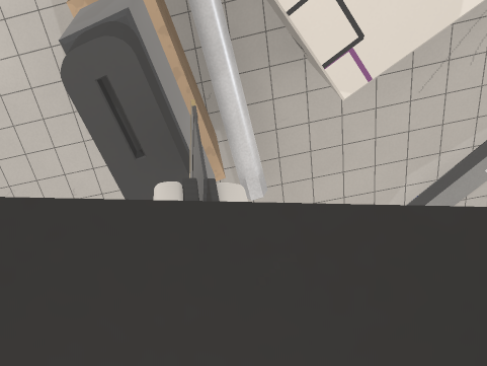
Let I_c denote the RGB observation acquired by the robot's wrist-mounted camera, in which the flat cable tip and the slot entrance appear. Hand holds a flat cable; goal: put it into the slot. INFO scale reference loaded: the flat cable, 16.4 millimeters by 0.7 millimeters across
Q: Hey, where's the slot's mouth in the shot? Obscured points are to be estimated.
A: (121, 120)
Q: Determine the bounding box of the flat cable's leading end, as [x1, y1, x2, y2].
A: [189, 99, 194, 179]
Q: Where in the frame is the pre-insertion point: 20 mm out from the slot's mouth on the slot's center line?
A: (113, 168)
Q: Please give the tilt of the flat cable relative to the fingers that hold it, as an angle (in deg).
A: 4
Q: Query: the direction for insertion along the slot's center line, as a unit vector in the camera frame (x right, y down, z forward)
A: [0.02, -0.57, 0.82]
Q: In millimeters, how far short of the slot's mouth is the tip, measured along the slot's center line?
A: 2.2 mm
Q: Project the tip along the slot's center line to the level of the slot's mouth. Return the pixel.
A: (191, 136)
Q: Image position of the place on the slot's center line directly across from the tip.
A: (120, 124)
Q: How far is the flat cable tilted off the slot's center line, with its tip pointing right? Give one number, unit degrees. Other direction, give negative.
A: 1
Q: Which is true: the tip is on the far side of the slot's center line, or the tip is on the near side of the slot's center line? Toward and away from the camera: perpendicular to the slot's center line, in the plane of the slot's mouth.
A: Far side
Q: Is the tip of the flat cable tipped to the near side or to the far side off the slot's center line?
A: Far side
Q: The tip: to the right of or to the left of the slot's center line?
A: Right
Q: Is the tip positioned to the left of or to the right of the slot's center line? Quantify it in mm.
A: 13.8 mm right
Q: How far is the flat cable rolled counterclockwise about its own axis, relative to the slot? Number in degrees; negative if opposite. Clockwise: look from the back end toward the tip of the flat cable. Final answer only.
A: -22
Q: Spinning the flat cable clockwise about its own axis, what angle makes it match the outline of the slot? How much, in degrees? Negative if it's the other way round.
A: -22
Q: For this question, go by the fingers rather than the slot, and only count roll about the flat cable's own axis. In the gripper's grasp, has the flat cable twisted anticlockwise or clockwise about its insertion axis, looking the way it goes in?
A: Anticlockwise
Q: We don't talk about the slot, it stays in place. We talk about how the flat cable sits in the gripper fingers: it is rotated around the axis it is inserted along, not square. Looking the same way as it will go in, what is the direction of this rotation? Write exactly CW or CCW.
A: CCW
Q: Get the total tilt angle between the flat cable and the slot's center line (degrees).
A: 4
